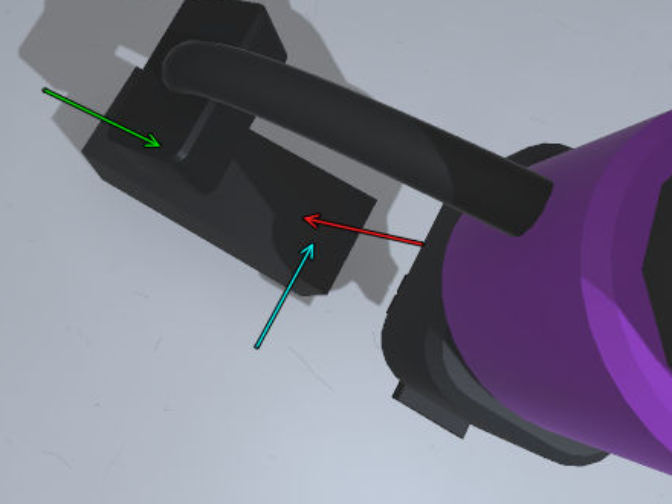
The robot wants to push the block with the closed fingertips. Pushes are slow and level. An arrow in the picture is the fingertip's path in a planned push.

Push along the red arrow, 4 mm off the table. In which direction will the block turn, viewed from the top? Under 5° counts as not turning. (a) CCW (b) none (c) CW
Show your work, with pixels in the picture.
The push goes from (422, 244) to (305, 218).
In the picture, it goes mostly left.
The center of mass is at (223, 188). Projected to the push's height, it's at (221, 197).
The push's line passes through the center of mass.
Pushing left, through the center of mass, slides it with almost no turn.
Answer: b
